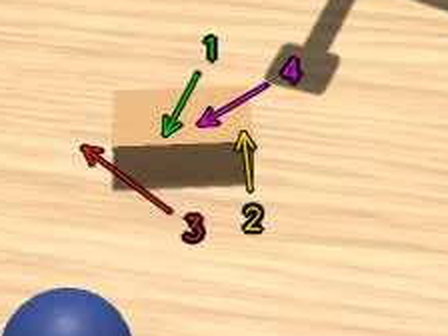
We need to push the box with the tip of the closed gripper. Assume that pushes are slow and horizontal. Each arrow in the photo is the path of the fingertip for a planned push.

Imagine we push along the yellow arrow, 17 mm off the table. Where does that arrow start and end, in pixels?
From [250, 190] to [243, 132]

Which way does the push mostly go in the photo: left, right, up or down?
up

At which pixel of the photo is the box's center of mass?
[182, 134]

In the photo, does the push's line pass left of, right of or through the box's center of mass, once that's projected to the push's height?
Right of it

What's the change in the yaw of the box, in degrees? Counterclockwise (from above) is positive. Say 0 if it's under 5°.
30
